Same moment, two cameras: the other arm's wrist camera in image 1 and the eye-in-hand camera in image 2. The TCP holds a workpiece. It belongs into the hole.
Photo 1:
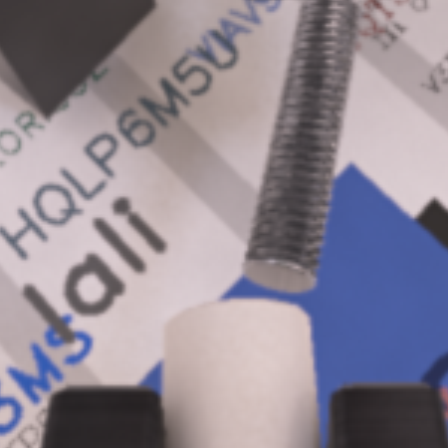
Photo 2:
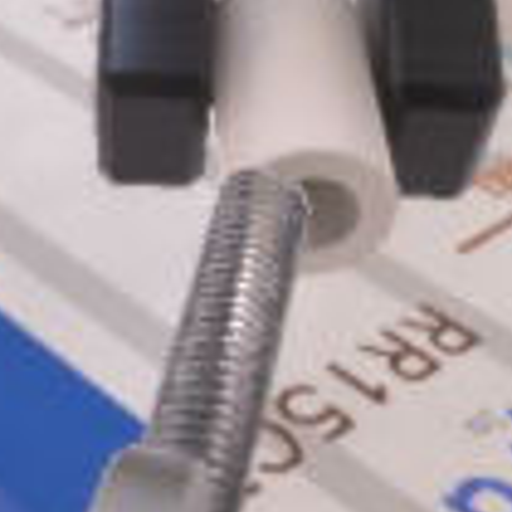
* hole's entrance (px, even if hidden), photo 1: [236, 322]
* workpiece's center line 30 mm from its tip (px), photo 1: [325, 39]
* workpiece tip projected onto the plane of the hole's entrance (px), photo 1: [280, 306]
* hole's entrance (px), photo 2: [311, 214]
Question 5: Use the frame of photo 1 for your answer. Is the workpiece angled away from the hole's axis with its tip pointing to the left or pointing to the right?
left
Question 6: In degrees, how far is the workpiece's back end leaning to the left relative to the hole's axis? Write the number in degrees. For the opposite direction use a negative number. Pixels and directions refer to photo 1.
-16
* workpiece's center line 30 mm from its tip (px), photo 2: [185, 494]
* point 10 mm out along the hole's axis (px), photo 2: [325, 301]
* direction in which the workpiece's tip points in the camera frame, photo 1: [-0.20, 0.78, -0.59]
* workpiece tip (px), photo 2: [265, 201]
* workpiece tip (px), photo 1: [278, 278]
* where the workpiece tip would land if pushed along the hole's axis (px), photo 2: [262, 178]
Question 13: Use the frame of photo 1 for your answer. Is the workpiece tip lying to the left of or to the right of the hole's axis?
right
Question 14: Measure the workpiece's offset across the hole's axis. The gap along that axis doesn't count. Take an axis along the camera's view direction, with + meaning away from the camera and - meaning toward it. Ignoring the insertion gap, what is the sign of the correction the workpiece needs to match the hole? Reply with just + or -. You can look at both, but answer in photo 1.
+
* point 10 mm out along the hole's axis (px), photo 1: [231, 231]
